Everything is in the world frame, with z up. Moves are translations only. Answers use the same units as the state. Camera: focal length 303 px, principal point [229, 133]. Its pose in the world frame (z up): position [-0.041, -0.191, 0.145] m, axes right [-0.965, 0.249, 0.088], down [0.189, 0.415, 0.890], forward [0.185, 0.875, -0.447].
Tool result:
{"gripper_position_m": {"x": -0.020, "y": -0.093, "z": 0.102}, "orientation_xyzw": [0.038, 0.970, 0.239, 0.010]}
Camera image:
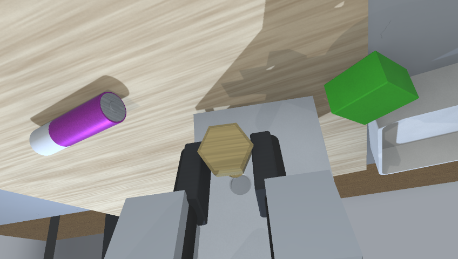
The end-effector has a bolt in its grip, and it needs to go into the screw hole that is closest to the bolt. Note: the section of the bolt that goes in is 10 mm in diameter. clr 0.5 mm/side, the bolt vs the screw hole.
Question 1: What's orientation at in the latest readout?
[0.038, 0.970, 0.239, 0.010]

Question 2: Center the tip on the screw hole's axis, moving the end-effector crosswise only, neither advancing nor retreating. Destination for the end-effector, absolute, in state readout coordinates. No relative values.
{"x": -0.020, "y": -0.093, "z": 0.103}

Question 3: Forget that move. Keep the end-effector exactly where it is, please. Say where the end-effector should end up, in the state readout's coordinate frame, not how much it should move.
{"x": -0.020, "y": -0.093, "z": 0.102}
